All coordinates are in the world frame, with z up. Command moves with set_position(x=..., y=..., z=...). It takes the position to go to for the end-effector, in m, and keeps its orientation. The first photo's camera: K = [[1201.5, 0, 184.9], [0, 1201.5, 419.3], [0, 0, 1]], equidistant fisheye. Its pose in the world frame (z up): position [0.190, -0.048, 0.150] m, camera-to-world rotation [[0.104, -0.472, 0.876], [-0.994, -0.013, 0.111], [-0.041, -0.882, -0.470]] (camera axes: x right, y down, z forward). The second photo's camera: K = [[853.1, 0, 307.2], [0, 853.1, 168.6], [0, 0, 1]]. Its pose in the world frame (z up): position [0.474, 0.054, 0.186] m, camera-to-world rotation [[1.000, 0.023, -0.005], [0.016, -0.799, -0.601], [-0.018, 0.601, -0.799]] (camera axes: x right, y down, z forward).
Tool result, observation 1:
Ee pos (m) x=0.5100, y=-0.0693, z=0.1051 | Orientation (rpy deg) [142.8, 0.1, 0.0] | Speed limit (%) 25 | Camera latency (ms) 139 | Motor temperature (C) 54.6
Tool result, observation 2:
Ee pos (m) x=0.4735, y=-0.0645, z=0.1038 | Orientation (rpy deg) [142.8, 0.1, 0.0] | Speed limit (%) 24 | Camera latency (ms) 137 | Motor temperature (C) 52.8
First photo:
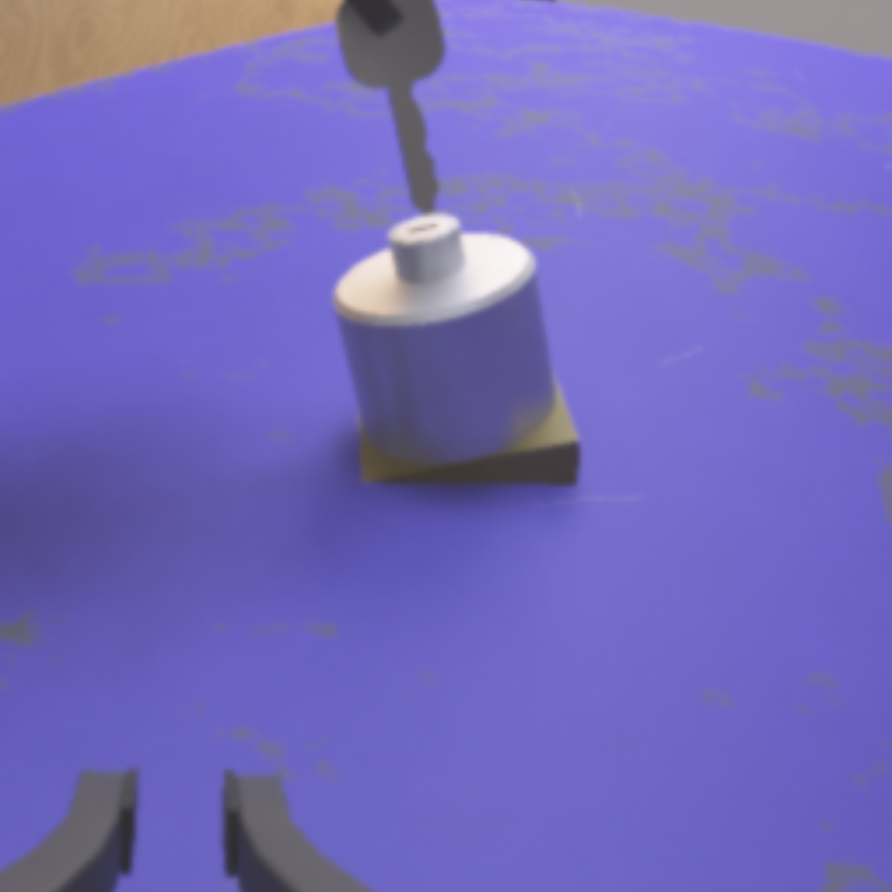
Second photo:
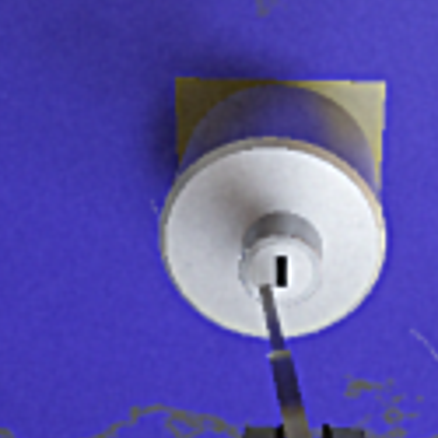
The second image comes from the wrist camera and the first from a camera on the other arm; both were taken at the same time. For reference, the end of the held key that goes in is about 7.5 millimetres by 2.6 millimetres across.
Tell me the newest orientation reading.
[142.8, 0.1, 0.0]
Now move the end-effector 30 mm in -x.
set_position(x=0.4435, y=-0.0645, z=0.1038)
